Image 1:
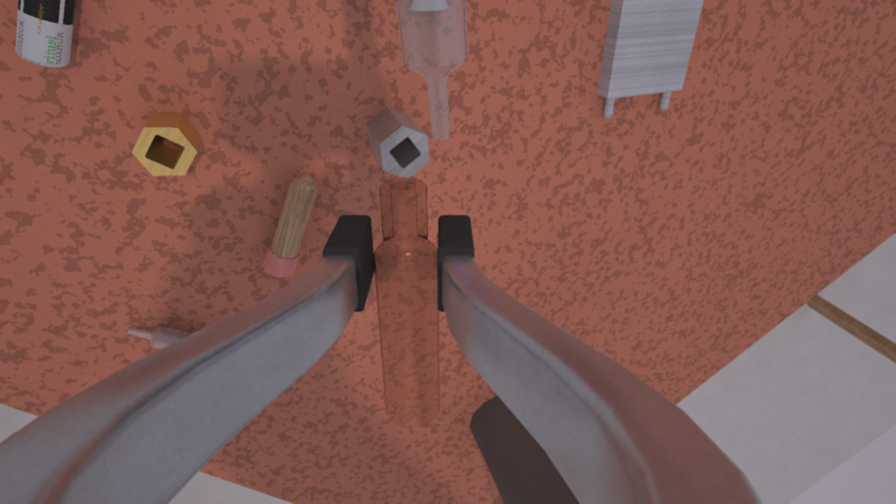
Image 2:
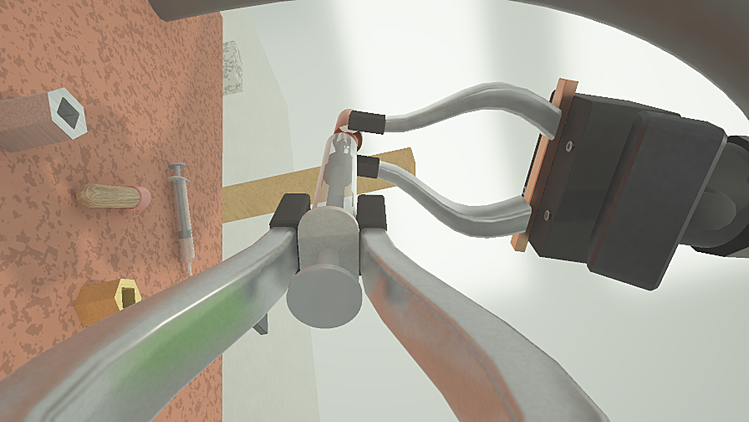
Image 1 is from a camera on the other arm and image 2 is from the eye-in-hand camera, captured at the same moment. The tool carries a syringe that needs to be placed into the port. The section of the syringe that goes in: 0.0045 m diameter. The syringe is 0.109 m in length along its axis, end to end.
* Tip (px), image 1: (441, 137)
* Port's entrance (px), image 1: (403, 185)
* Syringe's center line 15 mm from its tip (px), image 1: (435, 62)
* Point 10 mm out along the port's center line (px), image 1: (401, 140)
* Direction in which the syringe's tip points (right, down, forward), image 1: [0.07, 0.87, 0.50]
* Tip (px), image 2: (342, 136)
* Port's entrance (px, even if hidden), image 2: (346, 149)
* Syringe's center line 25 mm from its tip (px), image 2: (340, 156)
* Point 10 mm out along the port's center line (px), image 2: (345, 155)
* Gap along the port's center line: 9.9 mm
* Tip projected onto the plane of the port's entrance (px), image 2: (343, 131)
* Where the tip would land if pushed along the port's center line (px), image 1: (441, 181)
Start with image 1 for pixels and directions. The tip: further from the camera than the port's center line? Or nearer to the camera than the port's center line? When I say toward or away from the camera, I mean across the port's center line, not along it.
Further
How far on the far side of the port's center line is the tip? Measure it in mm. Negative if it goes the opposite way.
+1.9
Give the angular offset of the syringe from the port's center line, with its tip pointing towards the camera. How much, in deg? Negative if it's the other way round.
-1
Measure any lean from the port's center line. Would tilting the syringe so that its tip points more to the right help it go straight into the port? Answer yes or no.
no
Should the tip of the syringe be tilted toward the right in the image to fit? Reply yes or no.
no
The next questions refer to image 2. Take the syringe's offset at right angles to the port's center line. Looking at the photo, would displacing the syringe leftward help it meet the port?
No
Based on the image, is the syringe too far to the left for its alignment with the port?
Yes
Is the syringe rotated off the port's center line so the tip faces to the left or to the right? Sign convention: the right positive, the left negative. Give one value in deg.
0
